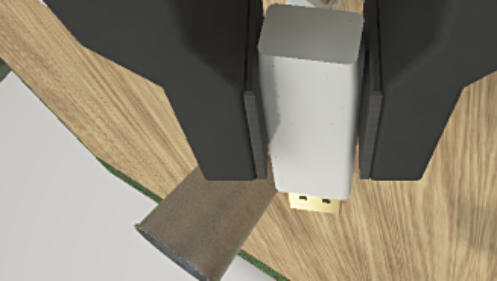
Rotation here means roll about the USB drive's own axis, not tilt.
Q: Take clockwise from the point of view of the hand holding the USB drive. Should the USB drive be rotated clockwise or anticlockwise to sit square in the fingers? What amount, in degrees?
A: 9° anticlockwise
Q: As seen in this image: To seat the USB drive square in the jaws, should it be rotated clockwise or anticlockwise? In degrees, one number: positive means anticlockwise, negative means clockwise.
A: 9
